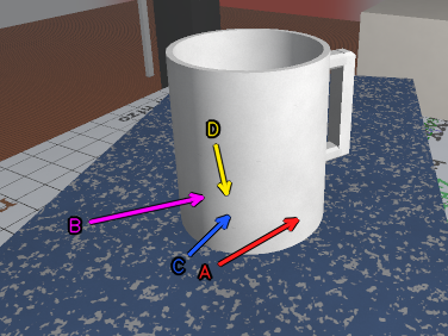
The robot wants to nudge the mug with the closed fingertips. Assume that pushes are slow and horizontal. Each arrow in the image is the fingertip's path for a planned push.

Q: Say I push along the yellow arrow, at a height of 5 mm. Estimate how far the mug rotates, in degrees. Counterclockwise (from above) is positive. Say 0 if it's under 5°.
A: 15
